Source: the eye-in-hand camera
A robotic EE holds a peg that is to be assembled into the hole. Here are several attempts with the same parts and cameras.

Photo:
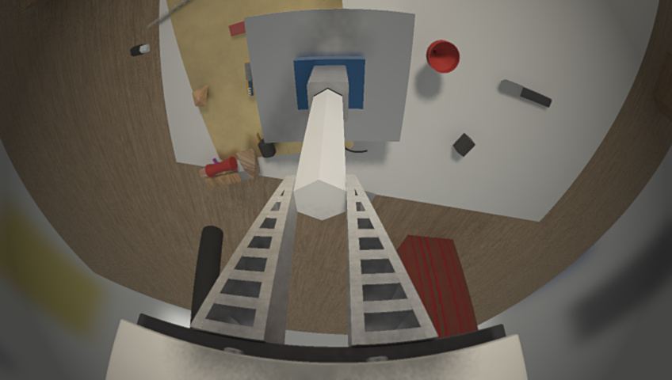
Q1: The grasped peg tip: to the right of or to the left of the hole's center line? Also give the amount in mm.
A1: 0.0 mm

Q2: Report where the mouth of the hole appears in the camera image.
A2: (328, 102)

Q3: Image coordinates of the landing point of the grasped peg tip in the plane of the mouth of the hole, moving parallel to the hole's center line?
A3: (328, 102)

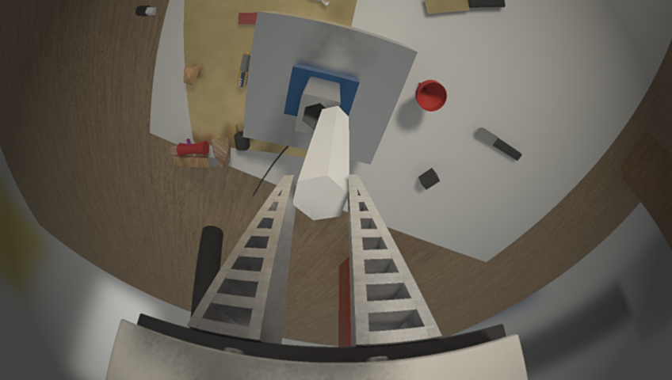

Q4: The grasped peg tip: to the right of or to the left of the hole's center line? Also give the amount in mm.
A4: 14.5 mm right

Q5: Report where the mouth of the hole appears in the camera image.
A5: (316, 116)

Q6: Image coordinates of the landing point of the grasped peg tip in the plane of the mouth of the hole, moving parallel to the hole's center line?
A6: (333, 117)

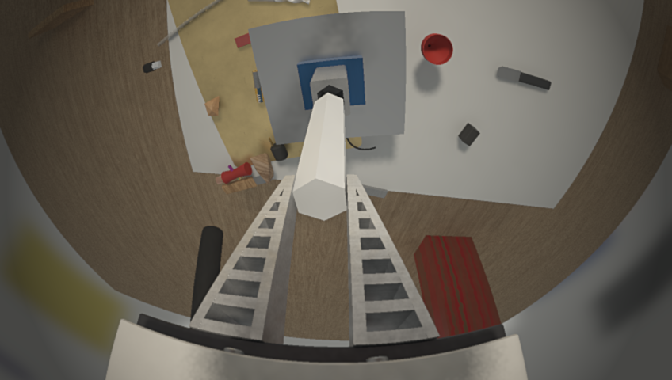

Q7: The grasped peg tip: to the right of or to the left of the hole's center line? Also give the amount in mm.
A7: 0.1 mm left

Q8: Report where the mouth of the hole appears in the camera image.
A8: (330, 98)

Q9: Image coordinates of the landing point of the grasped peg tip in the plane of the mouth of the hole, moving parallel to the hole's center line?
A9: (330, 98)

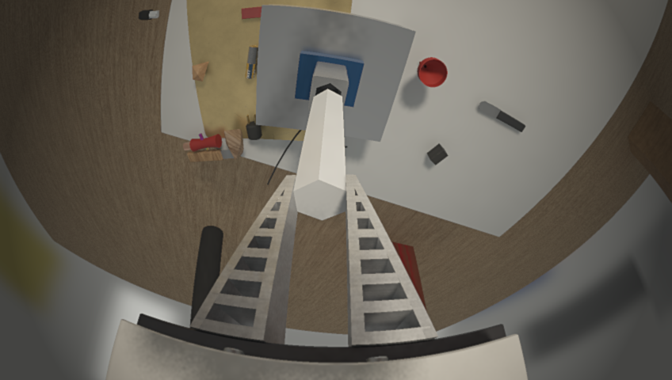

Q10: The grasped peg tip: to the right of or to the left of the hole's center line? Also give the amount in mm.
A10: 0.6 mm right

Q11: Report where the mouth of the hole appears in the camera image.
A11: (327, 96)

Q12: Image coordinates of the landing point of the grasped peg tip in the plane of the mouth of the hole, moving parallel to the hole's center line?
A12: (328, 91)

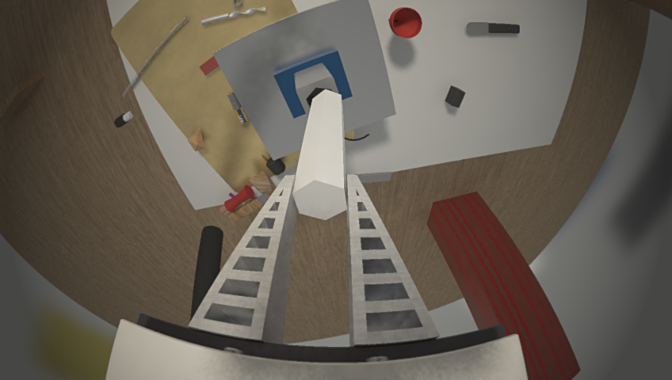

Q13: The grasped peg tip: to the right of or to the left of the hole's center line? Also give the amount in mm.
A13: 4.3 mm right

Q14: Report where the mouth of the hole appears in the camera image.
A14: (321, 100)

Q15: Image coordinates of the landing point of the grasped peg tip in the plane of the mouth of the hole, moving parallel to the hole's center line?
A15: (325, 98)

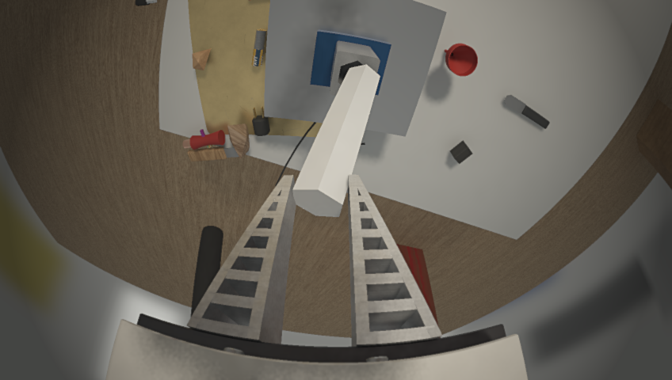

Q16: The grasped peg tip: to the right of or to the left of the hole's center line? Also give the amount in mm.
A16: 6.1 mm right

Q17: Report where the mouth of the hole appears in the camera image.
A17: (354, 76)

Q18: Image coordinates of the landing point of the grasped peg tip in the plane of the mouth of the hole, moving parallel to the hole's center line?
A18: (362, 77)

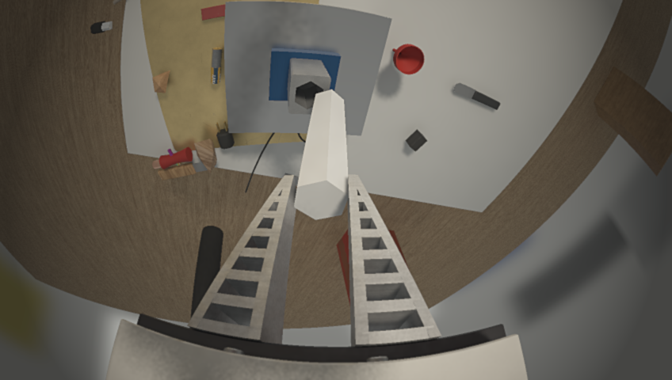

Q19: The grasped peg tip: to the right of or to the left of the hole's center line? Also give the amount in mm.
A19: 13.1 mm right

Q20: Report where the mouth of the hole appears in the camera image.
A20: (309, 95)

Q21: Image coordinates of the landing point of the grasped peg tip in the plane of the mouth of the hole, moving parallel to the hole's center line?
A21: (325, 97)
